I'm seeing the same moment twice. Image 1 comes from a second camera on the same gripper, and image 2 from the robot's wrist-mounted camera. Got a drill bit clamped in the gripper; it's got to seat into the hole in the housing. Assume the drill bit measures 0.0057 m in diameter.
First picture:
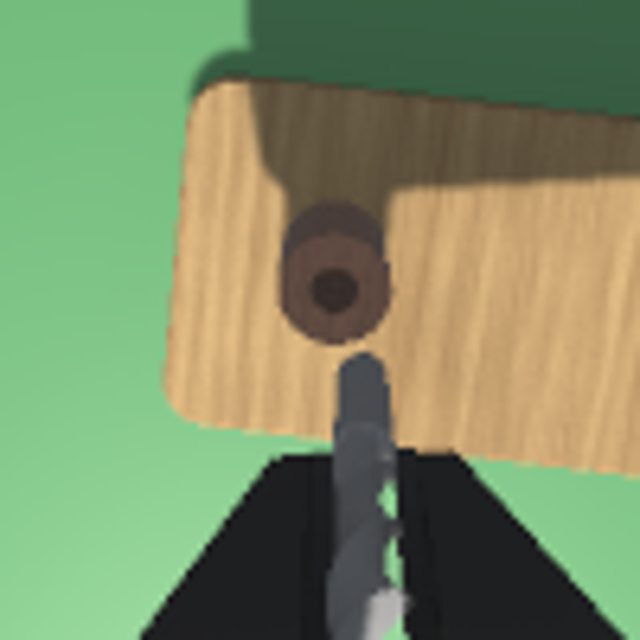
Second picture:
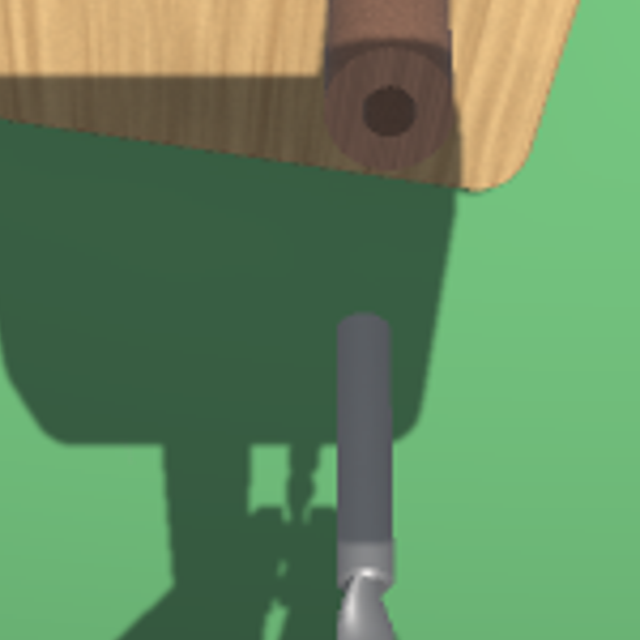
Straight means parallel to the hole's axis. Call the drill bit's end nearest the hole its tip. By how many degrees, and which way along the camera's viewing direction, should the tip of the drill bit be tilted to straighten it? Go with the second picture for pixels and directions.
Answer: 8° away from the camera
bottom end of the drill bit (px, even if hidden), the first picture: (362, 376)
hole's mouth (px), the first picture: (334, 290)
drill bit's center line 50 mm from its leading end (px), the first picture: (366, 525)
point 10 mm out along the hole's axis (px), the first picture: (334, 313)
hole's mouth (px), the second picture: (389, 112)
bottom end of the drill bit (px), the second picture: (363, 327)
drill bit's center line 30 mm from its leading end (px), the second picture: (365, 580)
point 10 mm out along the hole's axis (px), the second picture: (390, 168)
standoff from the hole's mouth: 34 mm
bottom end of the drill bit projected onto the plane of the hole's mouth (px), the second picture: (363, 115)
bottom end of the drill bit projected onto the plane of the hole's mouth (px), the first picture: (356, 286)
